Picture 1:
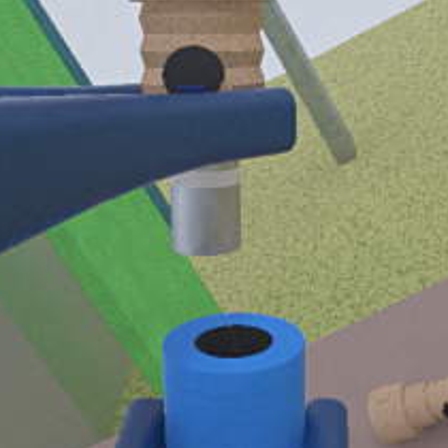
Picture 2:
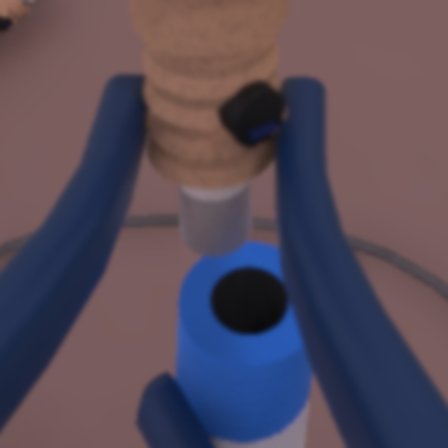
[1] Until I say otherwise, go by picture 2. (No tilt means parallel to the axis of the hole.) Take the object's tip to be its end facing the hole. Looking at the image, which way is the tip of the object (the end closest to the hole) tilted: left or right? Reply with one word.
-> right
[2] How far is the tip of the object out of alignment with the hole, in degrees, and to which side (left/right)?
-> 4 degrees, right
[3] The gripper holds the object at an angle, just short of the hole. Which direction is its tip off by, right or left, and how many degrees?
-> Right, 4 degrees
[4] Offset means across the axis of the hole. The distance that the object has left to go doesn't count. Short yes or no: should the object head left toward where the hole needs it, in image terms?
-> No
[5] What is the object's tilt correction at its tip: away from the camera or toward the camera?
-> The tip needs 4° away from the camera.
